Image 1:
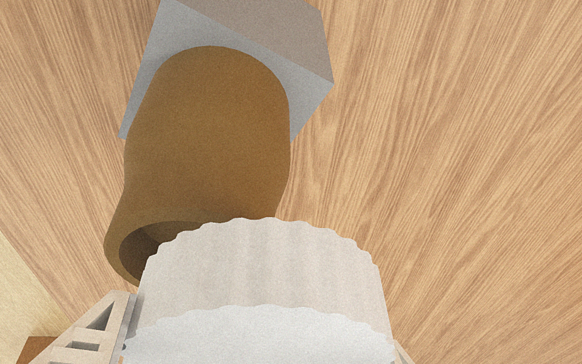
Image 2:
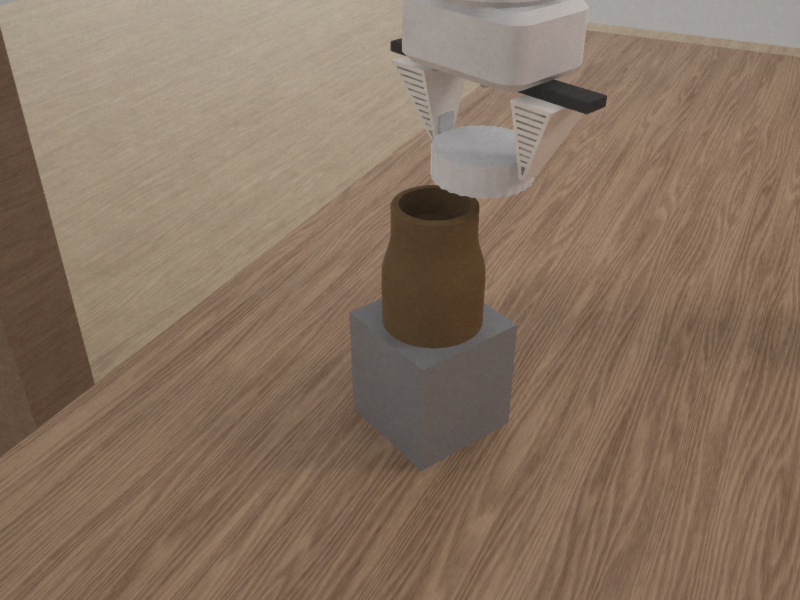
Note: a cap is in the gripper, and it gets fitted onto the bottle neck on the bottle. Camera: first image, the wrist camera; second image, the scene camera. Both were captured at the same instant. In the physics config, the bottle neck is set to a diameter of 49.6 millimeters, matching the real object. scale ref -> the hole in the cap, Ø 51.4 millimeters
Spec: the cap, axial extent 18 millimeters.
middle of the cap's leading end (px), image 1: [263, 290]
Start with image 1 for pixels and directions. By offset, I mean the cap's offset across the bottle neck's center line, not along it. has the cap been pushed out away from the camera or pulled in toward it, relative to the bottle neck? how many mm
pulled in toward the camera, 16.3 mm
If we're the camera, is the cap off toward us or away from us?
toward us
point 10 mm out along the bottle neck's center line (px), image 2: [435, 187]
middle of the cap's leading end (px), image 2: [482, 175]
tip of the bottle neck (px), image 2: [435, 203]
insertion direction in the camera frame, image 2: [0.00, 0.84, 0.55]
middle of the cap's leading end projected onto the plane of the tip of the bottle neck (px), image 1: [265, 237]
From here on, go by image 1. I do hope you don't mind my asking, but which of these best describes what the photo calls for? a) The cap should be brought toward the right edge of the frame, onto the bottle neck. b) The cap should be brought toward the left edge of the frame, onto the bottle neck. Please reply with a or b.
b
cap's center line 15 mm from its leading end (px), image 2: [483, 149]
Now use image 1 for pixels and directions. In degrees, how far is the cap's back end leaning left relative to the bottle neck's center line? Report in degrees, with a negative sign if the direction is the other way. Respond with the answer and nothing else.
0
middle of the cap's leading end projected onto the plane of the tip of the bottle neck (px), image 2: [480, 201]
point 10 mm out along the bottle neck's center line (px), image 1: [184, 294]
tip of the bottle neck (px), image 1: [190, 263]
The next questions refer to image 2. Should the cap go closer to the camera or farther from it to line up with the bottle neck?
Closer
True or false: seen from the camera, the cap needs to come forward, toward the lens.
True
